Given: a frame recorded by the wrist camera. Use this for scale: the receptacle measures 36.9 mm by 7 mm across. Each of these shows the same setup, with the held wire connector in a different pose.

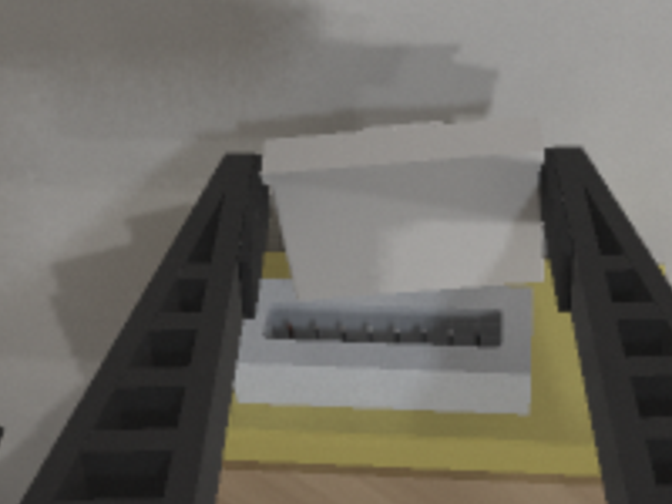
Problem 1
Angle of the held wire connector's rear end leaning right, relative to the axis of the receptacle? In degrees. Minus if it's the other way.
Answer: -3

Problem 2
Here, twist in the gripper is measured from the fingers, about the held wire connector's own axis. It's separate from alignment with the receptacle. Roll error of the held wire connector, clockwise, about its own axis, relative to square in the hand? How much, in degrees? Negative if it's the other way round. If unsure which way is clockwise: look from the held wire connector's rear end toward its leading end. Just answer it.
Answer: 0

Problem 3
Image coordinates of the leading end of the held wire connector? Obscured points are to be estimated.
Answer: (419, 275)

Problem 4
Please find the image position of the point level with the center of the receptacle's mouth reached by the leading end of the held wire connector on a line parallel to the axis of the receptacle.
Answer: (422, 321)

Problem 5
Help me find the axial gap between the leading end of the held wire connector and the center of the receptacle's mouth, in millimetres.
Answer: 12 mm

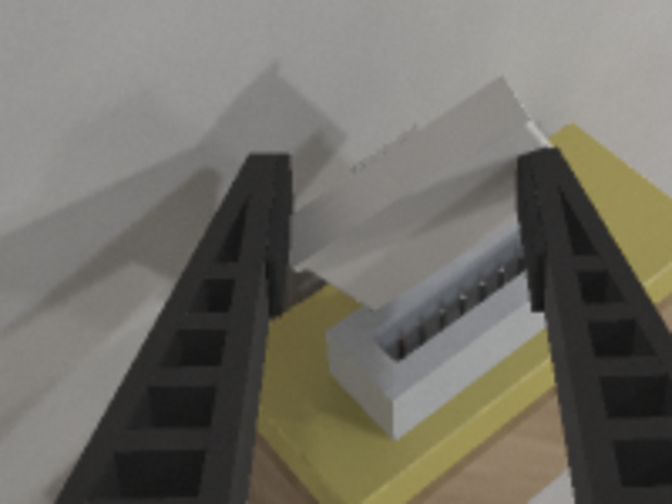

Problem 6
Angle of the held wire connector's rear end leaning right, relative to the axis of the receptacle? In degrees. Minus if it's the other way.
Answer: -21

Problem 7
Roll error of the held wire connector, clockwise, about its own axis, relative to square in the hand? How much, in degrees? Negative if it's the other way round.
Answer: -25

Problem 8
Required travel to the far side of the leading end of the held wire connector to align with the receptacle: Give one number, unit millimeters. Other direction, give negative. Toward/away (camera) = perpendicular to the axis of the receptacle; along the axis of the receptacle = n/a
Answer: -2

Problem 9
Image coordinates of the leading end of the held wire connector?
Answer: (463, 230)

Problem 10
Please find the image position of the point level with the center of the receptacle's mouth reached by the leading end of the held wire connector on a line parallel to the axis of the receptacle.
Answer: (462, 275)

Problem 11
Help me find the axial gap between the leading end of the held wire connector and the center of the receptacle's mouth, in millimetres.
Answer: 11 mm

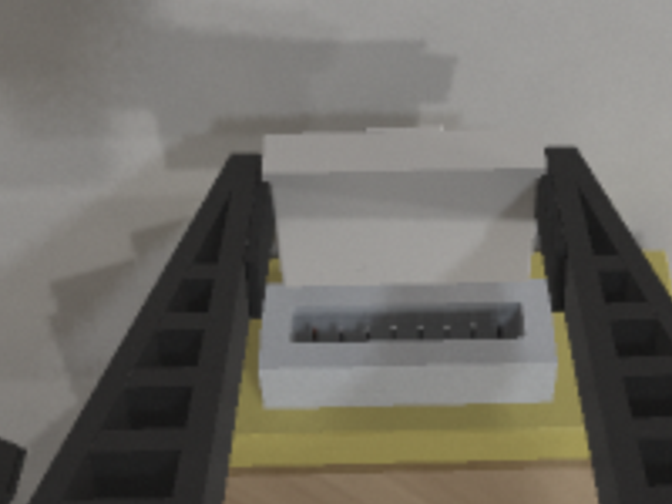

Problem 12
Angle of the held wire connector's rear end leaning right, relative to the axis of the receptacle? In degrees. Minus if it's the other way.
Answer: 0

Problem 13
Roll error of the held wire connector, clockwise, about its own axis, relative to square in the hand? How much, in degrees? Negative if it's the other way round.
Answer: 0

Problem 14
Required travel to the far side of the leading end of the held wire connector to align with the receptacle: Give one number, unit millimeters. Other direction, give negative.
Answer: 0

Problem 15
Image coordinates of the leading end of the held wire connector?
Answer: (406, 267)

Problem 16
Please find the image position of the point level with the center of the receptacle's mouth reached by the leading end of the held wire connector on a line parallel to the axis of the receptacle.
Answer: (407, 322)

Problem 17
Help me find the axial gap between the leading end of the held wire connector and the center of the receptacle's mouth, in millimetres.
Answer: 14 mm
